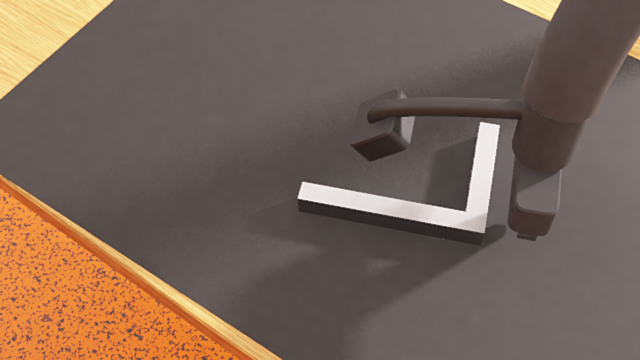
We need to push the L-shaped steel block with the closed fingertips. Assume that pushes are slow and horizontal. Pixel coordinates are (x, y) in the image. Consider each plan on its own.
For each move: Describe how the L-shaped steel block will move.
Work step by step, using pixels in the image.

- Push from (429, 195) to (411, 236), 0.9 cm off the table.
Center of mass: (426, 198)
Looking along the push, its line passes 0.1 cm left of the center of mass.
That leaves almost no lever to turn it.
Answer: It slides along with almost no turn.

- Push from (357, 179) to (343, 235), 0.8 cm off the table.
Center of mass: (426, 198)
Looking along the push, its line passes 6.0 cm right of the center of mass.
Pushing on the right turns it counterclockwise.
Answer: It slides, and turns counterclockwise by about 25° (seen from above).

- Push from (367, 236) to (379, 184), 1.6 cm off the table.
Center of mass: (426, 198)
Looking along the push, its line passes 4.1 cm left of the center of mass.
Pushing on the left turns it clockwise.
Answer: It slides, and turns clockwise by about 20° (seen from above).

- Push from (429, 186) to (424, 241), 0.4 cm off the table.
Center of mass: (426, 198)
Looking along the push, its line passes 0.2 cm left of the center of mass.
That leaves almost no lever to turn it.
Answer: It slides along with almost no turn.

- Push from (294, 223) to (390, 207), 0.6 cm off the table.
Center of mass: (426, 198)
The line of the push goes through the center of mass.
The fingertip meets that side 66° from head-on, so it slides along it, and the force ends up left of the center of mass.
That turns it clockwise.
Answer: It slides, and turns clockwise by about 15° (seen from above).

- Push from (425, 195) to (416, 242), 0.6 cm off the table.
Center of mass: (426, 198)
Looking along the push, its line passes 0.1 cm right of the center of mass.
That leaves almost no lever to turn it.
Answer: It slides along with almost no turn.

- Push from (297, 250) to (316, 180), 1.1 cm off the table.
Center of mass: (426, 198)
Looking along the push, its line passes 9.3 cm left of the center of mass.
Pushing on the left turns it clockwise.
Answer: It slides, and turns clockwise by about 15° (seen from above).

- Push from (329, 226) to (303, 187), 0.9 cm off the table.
Center of mass: (426, 198)
Looking along the push, its line passes 8.4 cm left of the center of mass.
Pushing on the left turns it clockwise.
Answer: It slides, and turns clockwise by about 10° (seen from above).
